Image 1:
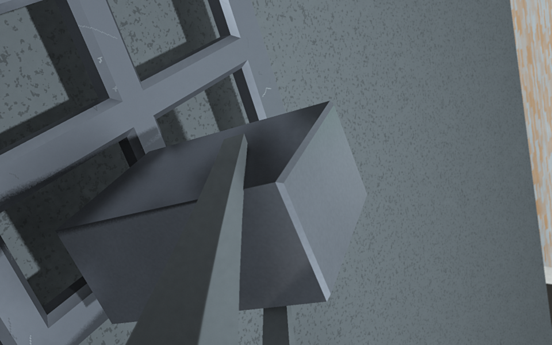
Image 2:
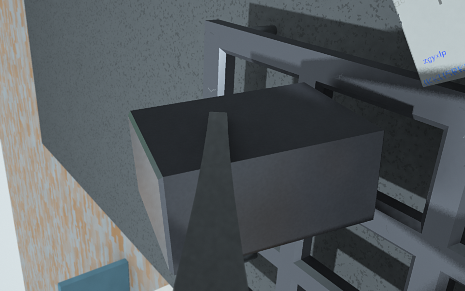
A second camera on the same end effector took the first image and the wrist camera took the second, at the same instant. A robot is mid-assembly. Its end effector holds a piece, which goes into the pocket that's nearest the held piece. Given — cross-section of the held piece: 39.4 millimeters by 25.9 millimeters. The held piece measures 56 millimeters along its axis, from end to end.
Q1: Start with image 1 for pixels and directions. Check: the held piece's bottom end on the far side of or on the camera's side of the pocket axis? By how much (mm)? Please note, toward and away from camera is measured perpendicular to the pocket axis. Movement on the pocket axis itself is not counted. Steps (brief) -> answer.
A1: Image 1: leading end at [129, 230], pocket at [93, 221]
Image 2: leading end at [338, 144], pocket at [364, 151]
Let g be the gap along the axis, d the offset away from image 1's camera, and s the offset downward in image 1
s ≈ 1.2 mm
In image 1 it looks 8.8 mm out along the axis: 0.55 g + 0.83 d - 0.01 s = 8.8
In image 2 it looks -4.3 mm across the axis (down is positive): -0.97 d - 0.24 s = -4.3
Solving: g = 9.8 mm, d = 4.1 mm
So: far side, 4.1 mm
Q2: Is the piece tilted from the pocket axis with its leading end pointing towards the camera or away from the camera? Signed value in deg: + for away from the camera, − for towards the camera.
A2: -9
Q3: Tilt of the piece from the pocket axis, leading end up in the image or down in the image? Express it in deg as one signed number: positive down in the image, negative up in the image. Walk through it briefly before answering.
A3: Leading end at [129, 230]
50 mm back along its center line: [307, 194]
If it were straight, that would be at [286, 252]
The difference has a component of 62.1 px up in the image
At about 4.92 px/mm, that's 62.1 / 4.92 = 12.6 mm
Its back end leans asin(12.6 / 50) = 15° that way, so its leading end points down in the image
So: 15
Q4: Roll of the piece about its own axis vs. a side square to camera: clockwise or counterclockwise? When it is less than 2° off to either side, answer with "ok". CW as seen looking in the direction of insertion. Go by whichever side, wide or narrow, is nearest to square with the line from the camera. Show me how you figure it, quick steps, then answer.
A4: Across its leading end, its midline runs from [106, 190] to [150, 269]
Square to the camera, that would run from [120, 184] to [138, 278]
So it's rolled about 25° counterclockwise
So: counterclockwise
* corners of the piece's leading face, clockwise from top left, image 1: [57, 232], [146, 156], [183, 229], [109, 318]
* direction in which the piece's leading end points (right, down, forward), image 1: [-0.87, 0.20, 0.44]
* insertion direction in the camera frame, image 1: [-0.78, -0.02, 0.62]
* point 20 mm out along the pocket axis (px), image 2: [318, 167]
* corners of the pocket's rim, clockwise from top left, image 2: [319, 88], [439, 131], [416, 224], [309, 167]
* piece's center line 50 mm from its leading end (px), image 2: [168, 181]
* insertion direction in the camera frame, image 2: [0.80, -0.21, 0.57]
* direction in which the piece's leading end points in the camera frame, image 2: [0.93, -0.19, 0.30]
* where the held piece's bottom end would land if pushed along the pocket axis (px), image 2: [360, 138]
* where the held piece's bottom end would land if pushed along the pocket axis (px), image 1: [106, 227]
